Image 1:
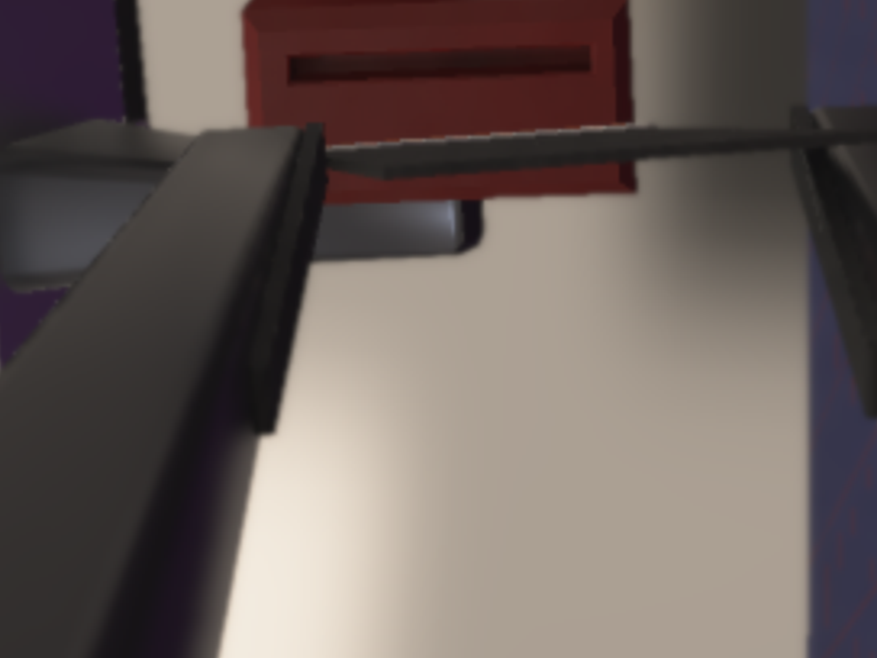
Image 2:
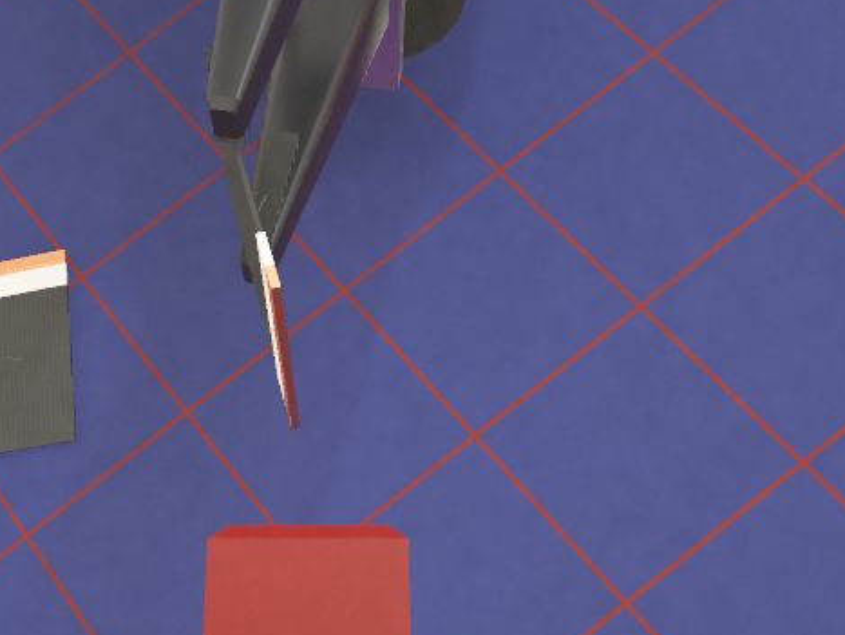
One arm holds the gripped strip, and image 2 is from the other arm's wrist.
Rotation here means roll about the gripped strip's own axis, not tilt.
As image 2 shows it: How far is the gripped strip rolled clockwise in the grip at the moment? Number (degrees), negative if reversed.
+2
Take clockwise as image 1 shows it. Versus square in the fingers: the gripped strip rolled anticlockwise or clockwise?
anticlockwise
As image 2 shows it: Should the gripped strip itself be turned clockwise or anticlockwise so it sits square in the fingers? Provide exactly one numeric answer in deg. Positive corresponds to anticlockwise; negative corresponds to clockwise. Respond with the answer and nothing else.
+2
